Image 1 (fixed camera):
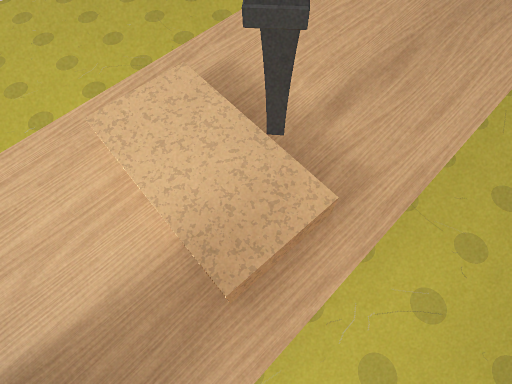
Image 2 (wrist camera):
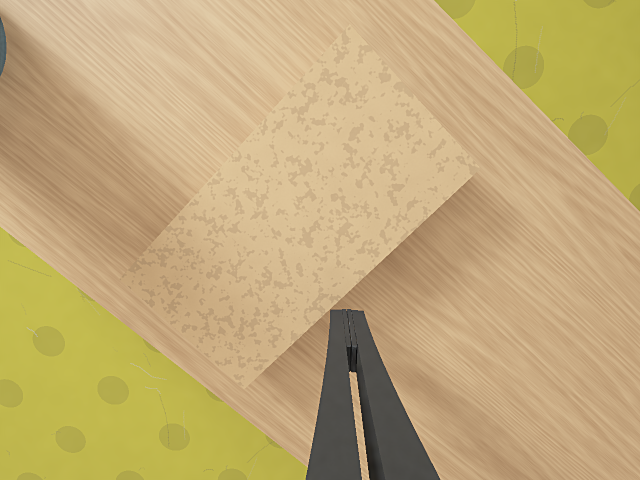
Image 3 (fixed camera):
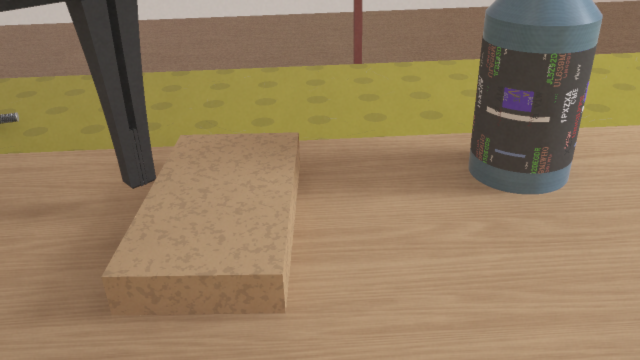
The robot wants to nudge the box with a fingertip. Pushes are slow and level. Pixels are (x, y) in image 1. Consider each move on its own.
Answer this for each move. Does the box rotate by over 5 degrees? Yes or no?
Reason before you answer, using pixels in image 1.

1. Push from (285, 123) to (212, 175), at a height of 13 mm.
Center of mass: (203, 164)
Looking along the push, its line passes 12 mm left of the center of mass.
Pushing on the left turns it clockwise.
Answer: Yes

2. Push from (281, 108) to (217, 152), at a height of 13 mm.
Center of mass: (203, 164)
The line of the push goes through the center of mass.
That leaves almost no lever to turn it.
Answer: No

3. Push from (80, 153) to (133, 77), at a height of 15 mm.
Center of mass: (203, 164)
Looking along the push, its line passes 81 mm left of the center of mass.
Pushing on the left turns it clockwise.
Answer: Yes

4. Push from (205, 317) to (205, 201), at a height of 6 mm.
Center of mass: (203, 164)
The line of the push goes through the center of mass.
The fingertip meets that side 54° from head-on, so it slides along it, and the force ends up right of the center of mass.
That turns it counterclockwise.
Answer: Yes

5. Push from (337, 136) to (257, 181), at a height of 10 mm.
Center of mass: (203, 164)
Looking along the push, its line passes 30 mm left of the center of mass.
Pushing on the left turns it clockwise.
Answer: Yes

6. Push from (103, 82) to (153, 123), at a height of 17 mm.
Center of mass: (203, 164)
Looking along the push, its line passes 2 mm right of the center of mass.
That leaves almost no lever to turn it.
Answer: No

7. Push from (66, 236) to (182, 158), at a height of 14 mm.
Center of mass: (203, 164)
Looking along the push, its line passes 11 mm left of the center of mass.
Pushing on the left turns it clockwise.
Answer: Yes

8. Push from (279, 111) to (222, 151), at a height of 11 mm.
Center of mass: (203, 164)
The line of the push goes through the center of mass.
That leaves almost no lever to turn it.
Answer: No
